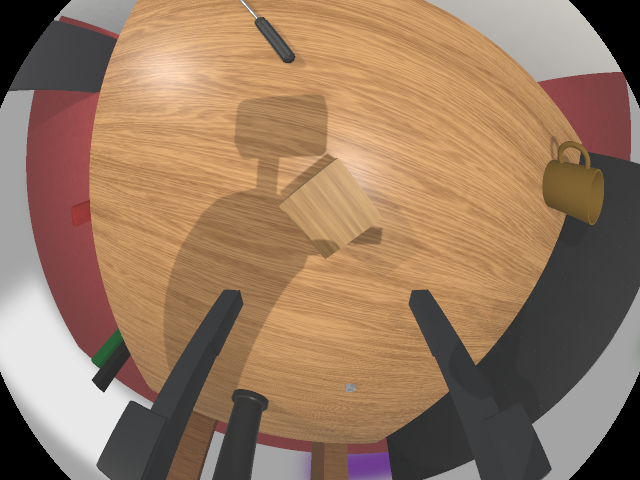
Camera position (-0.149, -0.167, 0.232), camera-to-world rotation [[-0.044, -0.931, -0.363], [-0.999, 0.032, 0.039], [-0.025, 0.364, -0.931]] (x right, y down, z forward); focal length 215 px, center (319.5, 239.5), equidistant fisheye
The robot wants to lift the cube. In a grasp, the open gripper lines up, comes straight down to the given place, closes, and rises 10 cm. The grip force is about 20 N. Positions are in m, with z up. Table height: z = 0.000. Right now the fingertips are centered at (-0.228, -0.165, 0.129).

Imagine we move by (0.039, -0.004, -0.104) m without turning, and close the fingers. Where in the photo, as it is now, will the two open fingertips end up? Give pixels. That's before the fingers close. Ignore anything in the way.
(275, 201) and (380, 201)

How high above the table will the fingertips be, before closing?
0.025 m

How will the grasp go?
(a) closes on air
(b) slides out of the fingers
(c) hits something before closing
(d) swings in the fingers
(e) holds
e

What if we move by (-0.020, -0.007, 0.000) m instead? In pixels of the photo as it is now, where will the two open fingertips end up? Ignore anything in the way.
(258, 321) and (413, 320)

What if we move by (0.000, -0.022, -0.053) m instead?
(288, 259) and (413, 258)

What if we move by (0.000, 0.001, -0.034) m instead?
(254, 271) and (393, 271)

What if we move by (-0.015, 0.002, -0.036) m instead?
(258, 286) and (389, 286)
